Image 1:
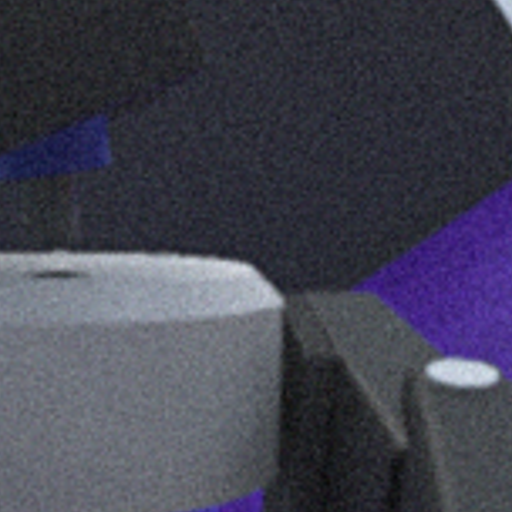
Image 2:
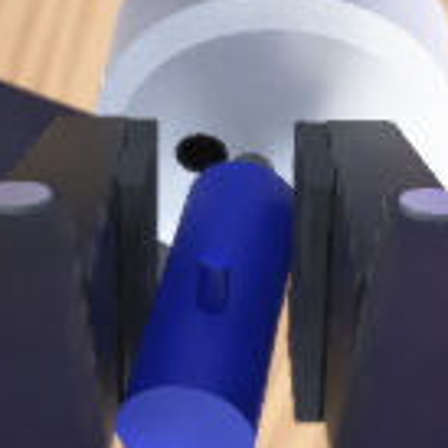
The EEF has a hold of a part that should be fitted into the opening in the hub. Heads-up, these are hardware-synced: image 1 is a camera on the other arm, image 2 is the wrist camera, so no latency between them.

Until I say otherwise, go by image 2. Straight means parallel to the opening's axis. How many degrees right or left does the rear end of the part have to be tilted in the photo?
6° right.
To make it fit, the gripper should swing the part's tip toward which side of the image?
Left
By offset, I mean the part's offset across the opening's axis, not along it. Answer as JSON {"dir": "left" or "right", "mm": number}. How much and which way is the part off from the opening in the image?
{"dir": "right", "mm": 5}
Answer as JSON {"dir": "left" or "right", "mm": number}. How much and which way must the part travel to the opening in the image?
{"dir": "left", "mm": 5}
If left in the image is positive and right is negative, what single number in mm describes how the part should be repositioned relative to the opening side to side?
+5 mm
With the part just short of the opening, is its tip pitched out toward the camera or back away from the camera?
Back away from the camera
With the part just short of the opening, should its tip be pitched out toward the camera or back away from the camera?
Out toward the camera
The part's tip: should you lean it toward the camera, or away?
toward
